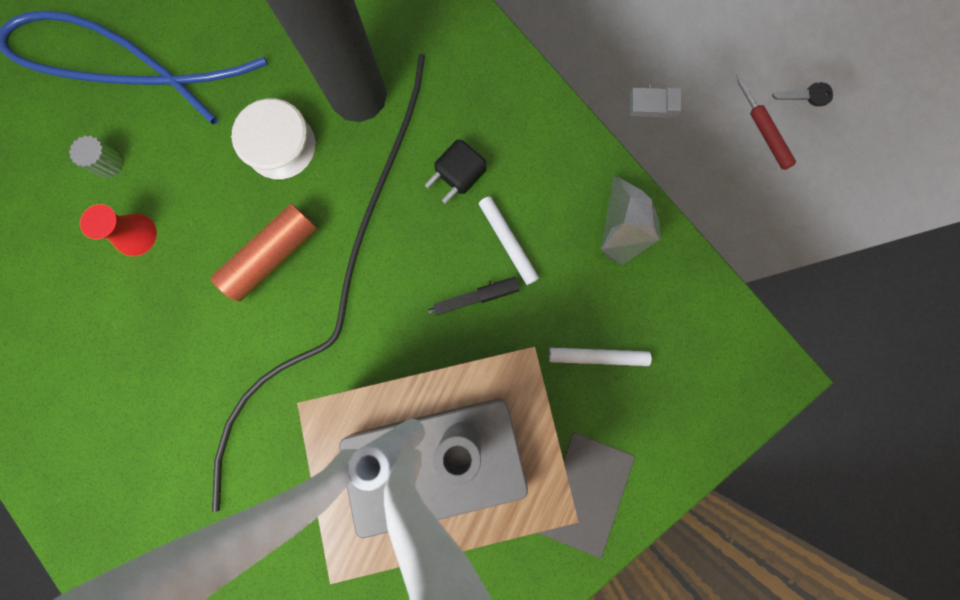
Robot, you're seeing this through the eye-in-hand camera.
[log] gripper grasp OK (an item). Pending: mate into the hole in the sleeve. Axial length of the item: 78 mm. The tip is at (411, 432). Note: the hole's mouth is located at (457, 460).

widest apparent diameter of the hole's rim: 30 px
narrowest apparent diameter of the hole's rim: 29 px
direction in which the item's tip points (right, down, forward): [0.01, 0.16, 0.99]
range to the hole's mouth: 21.7 cm
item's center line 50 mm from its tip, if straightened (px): (389, 456)
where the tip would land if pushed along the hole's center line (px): (413, 430)
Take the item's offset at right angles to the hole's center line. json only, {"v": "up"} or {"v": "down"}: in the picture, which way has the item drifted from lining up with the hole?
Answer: {"v": "up"}
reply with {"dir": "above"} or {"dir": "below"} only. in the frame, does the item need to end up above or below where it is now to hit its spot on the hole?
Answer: {"dir": "below"}
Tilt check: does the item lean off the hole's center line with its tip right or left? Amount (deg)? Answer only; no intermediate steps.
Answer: 0°
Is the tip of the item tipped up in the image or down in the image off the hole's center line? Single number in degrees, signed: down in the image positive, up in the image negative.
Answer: 2
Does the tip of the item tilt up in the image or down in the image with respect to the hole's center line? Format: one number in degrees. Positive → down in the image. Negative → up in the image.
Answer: 2
